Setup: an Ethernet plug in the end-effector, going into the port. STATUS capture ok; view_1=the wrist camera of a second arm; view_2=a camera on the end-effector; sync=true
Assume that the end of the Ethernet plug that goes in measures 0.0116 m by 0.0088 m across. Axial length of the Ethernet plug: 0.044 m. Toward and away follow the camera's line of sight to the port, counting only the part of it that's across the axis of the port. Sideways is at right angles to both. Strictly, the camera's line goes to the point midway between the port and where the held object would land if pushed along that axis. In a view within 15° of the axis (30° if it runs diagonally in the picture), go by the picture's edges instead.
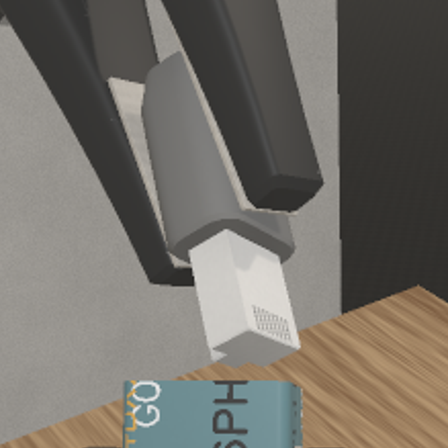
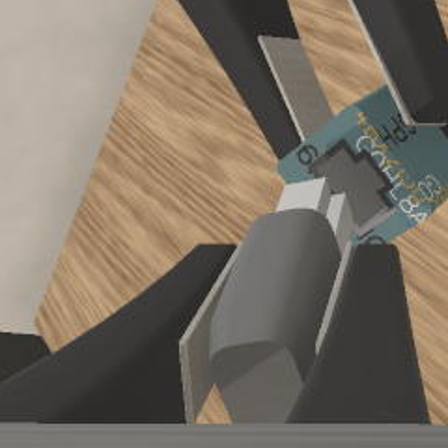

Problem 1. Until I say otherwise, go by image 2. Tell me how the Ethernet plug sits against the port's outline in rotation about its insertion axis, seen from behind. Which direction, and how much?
Clockwise, 28.6 degrees
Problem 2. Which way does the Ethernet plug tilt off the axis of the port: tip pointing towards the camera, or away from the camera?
away
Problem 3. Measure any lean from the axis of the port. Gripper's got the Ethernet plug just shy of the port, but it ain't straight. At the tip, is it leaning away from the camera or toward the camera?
Away
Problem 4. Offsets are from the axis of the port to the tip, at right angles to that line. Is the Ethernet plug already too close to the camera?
No
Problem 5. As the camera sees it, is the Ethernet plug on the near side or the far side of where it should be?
the far side
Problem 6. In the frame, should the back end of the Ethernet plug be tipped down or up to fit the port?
up
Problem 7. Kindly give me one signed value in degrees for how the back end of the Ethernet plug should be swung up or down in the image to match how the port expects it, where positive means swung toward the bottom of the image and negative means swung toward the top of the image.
-17.8°
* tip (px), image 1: (256, 349)
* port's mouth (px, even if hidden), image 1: (219, 385)
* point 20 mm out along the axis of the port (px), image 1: (220, 235)
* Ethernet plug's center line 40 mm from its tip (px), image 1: (201, 104)
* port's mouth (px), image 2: (351, 188)
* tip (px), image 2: (316, 212)
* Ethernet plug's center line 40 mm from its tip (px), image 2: (269, 374)
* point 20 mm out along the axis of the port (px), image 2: (282, 239)
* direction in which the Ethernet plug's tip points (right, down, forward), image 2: [0.02, -0.46, 0.89]
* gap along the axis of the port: 4.8 mm
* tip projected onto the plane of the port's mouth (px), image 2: (331, 201)
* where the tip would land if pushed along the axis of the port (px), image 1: (255, 385)
